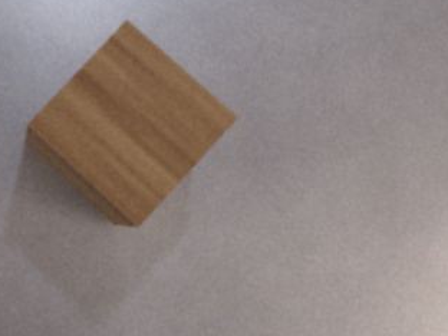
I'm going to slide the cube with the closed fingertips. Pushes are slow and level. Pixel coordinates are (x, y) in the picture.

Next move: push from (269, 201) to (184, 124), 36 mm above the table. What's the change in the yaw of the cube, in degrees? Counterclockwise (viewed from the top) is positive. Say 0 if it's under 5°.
18
